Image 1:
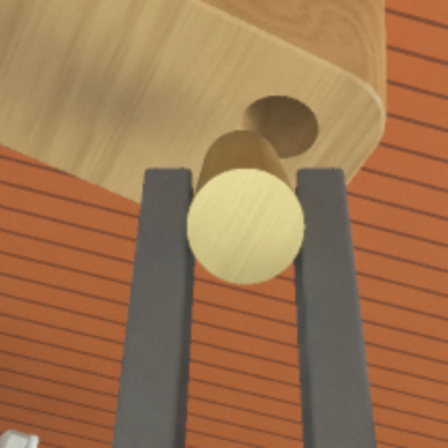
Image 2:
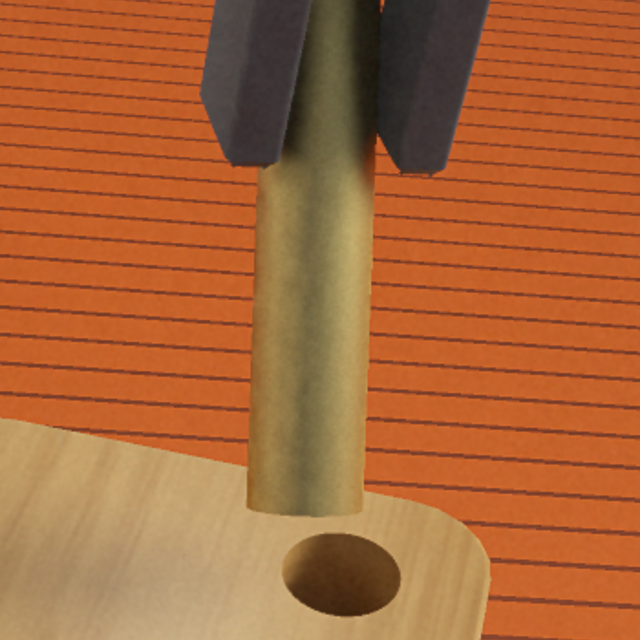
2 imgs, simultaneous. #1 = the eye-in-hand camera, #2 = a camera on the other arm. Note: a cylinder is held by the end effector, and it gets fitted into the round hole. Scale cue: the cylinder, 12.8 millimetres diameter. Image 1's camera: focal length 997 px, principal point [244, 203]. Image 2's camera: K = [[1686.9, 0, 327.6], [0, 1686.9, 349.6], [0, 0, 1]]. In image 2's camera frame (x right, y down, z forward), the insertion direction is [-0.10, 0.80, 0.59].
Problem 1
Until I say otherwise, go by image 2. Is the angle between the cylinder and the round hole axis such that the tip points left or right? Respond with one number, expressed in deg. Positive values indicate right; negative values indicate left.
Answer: +5

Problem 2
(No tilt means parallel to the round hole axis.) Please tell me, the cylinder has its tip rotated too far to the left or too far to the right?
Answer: Too far to the right.

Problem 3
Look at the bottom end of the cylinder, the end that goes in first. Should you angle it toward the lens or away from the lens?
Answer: away

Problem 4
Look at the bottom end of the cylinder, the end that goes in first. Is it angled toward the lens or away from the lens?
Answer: toward

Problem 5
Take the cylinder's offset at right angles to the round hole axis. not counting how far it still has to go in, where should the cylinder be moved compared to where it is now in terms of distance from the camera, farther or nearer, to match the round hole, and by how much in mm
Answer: farther, 2.3 mm
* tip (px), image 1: [241, 168]
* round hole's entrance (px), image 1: [279, 127]
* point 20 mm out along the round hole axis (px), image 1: [269, 202]
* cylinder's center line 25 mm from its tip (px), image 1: [242, 187]
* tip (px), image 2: [304, 508]
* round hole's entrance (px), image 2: [341, 573]
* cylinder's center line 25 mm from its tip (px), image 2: [312, 279]
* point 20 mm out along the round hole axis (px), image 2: [359, 438]
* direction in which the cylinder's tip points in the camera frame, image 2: [-0.04, 1.00, 0.05]
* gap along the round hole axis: 11.2 mm
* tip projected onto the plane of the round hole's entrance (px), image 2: [295, 582]
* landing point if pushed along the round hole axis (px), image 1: [248, 128]

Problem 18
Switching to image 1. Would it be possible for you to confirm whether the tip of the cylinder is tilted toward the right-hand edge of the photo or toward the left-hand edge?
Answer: It is tilted toward the left-hand edge.
